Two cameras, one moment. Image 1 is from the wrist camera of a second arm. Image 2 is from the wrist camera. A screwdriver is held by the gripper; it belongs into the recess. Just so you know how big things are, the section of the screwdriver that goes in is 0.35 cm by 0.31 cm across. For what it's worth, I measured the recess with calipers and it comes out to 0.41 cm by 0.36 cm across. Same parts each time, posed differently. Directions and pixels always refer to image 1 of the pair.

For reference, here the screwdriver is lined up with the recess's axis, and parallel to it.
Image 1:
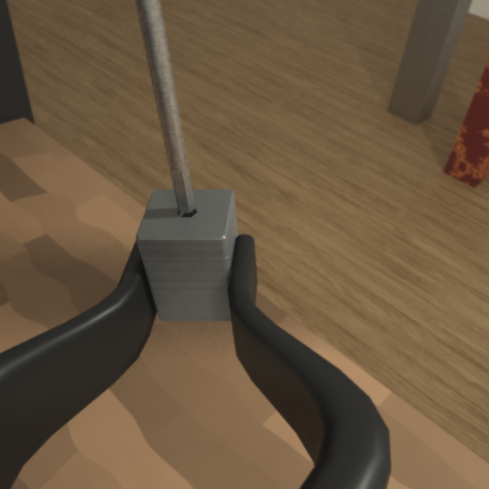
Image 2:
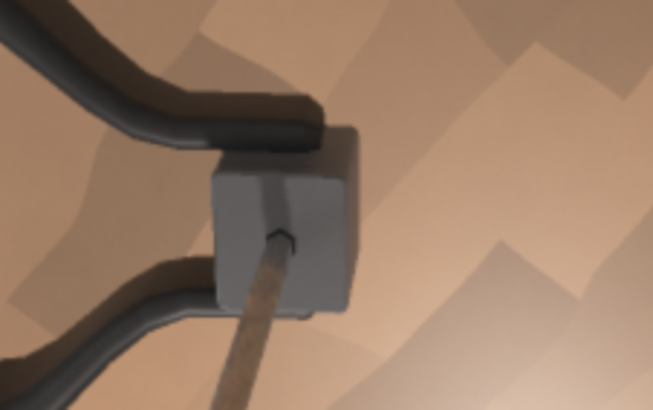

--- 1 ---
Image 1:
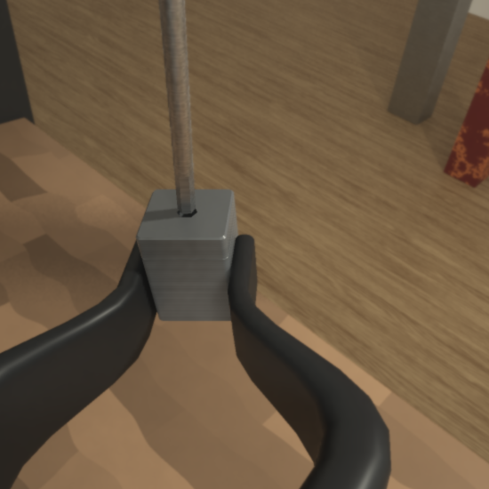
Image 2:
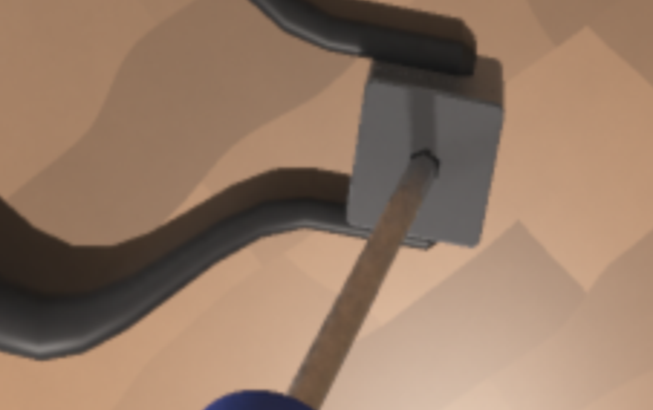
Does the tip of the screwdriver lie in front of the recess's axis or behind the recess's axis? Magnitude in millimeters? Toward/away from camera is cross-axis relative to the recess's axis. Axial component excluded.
0.1 mm in front
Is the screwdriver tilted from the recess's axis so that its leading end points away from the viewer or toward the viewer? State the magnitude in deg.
10 deg away
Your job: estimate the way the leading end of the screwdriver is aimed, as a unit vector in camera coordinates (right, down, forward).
[-0.12, 0.63, 0.76]

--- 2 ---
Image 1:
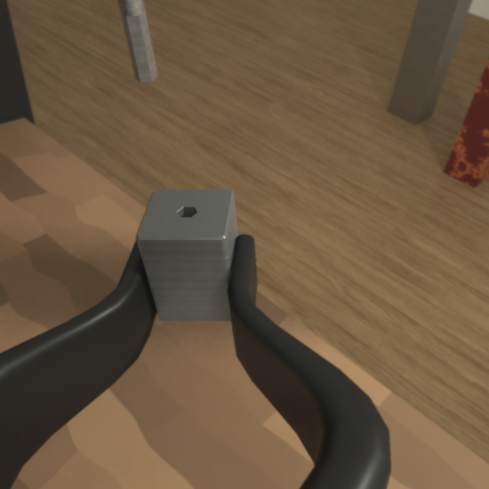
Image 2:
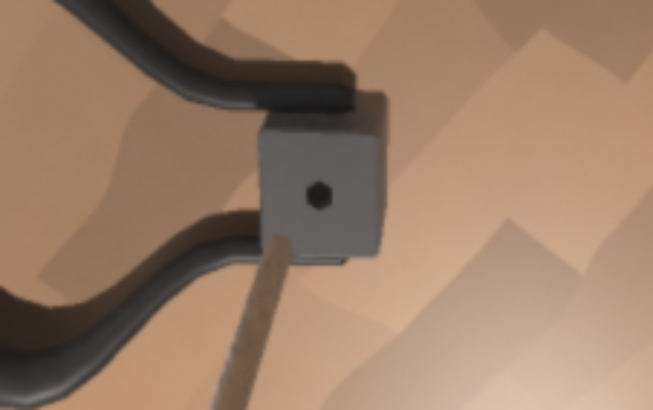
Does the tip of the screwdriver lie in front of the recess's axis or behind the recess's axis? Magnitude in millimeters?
2.0 mm in front
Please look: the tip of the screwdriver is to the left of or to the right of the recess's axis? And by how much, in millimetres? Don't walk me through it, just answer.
2.4 mm left
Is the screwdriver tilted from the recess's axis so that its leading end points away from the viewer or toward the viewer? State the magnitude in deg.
0 deg
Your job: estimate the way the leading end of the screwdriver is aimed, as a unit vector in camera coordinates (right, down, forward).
[0.00, 0.74, 0.67]

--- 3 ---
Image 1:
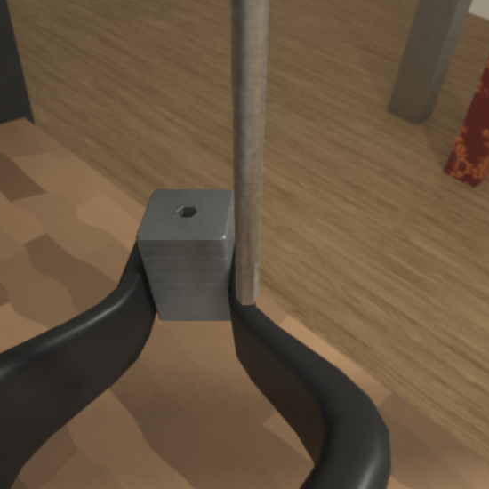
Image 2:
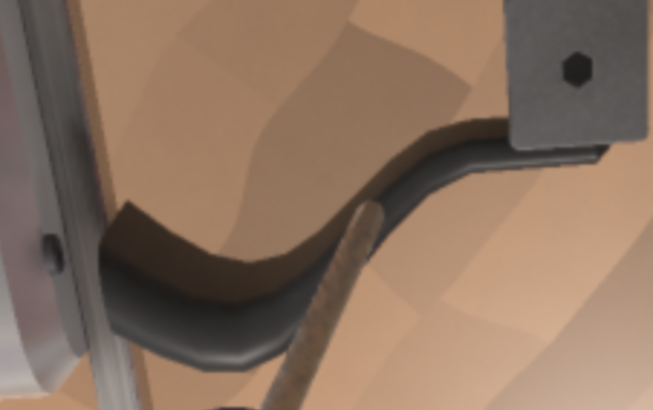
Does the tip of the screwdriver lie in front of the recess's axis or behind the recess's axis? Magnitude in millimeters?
28.5 mm in front
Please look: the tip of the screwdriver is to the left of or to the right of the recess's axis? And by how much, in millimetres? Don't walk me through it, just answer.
8.2 mm right
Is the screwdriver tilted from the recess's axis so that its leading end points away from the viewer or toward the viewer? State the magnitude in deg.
7 deg away
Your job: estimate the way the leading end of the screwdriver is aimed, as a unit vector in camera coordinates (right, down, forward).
[-0.08, 0.66, 0.74]
